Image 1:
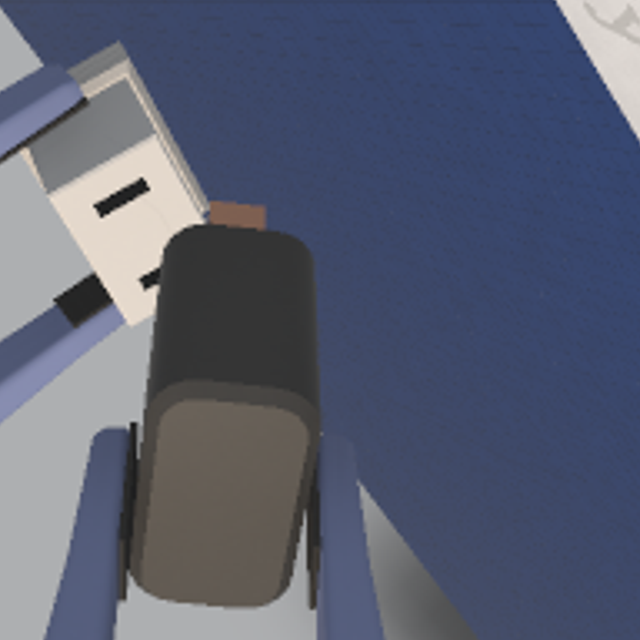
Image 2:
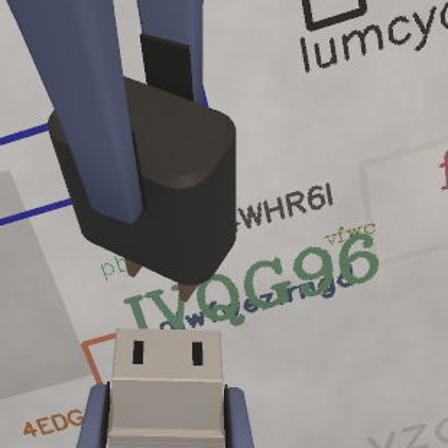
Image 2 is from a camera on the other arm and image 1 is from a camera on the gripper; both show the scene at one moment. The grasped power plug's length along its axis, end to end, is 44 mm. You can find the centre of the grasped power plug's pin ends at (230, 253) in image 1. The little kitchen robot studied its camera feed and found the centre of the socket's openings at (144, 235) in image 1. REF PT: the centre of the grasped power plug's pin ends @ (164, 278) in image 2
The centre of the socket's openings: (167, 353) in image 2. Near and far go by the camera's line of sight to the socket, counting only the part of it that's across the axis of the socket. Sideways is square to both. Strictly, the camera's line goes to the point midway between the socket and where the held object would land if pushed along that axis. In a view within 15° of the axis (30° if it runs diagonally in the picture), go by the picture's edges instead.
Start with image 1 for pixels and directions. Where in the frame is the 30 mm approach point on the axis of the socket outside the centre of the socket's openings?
(210, 370)
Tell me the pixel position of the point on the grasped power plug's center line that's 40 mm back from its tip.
(222, 479)
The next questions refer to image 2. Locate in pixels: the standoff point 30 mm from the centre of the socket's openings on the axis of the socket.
(170, 240)
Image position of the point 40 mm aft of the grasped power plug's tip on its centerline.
(142, 140)
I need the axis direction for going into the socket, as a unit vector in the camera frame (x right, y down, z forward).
[-0.01, 0.70, 0.72]
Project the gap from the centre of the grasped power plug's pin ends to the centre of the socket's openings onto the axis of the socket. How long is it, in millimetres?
13.9 mm
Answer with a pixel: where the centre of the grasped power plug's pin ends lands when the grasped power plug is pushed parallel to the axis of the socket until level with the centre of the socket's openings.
(164, 326)
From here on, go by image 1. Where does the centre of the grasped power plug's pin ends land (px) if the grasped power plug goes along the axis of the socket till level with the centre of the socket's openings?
(198, 196)
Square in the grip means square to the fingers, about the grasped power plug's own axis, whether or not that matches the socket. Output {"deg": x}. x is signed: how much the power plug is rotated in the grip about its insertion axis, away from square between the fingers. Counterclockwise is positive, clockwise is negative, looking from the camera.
{"deg": -5.3}
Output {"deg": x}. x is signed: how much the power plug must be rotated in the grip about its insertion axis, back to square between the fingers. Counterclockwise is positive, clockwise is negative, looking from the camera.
{"deg": 5.3}
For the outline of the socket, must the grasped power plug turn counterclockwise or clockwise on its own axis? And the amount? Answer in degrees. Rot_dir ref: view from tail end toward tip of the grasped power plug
counterclockwise, 31.2°
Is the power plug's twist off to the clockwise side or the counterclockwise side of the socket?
clockwise
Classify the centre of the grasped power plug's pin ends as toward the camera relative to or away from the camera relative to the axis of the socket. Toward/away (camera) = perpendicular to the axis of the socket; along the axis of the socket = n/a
toward
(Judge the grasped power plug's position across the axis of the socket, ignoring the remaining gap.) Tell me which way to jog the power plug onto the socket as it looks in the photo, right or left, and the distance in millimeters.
Left, 8.2 millimeters
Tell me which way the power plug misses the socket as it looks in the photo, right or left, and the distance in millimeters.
Right, 8.2 millimeters
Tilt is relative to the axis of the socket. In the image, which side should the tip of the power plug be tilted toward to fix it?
Left
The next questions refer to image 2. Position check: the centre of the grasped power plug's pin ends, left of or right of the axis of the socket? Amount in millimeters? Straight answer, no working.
left, 1.0 mm
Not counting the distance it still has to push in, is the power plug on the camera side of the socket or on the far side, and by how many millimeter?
On the far side, 8.3 mm.
